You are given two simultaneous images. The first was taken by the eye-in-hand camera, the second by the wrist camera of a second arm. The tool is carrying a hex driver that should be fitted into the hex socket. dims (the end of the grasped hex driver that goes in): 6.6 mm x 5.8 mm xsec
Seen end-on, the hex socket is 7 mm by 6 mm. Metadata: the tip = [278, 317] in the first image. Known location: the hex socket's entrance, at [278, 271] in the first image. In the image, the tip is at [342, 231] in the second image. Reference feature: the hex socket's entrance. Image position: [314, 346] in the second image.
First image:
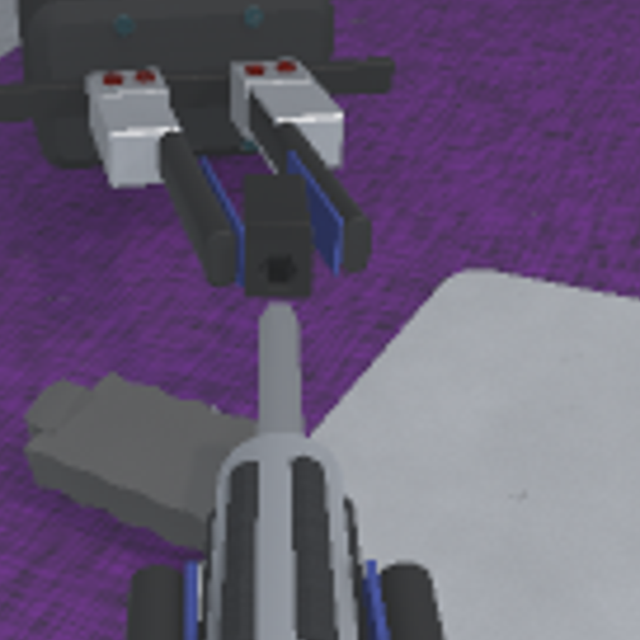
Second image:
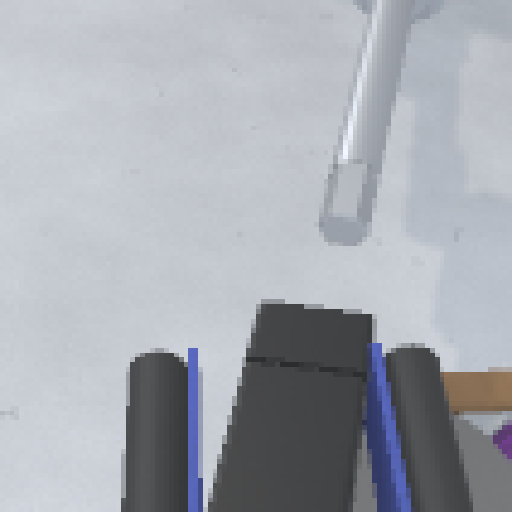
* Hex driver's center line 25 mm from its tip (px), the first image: [279, 379]
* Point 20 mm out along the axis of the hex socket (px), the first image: [283, 323]
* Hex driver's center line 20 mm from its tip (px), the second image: [364, 131]
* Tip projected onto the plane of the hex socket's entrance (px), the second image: [322, 339]
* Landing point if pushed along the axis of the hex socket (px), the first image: [274, 266]
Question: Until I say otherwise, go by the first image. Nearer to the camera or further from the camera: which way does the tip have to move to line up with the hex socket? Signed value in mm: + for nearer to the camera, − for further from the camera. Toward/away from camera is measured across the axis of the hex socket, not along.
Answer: -1.3
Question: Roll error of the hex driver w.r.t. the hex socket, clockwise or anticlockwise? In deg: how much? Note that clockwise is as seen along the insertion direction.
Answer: Can't tell exactly from this view: probably between 21° clockwise and 7° anticlockwise. I'd look again from closer, or from another side.
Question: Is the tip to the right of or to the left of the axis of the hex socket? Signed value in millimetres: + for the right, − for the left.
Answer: -0.7
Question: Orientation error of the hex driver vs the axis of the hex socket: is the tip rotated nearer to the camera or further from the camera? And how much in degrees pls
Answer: Further, 7°
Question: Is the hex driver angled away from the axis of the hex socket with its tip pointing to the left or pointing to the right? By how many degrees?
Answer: Right, 1°
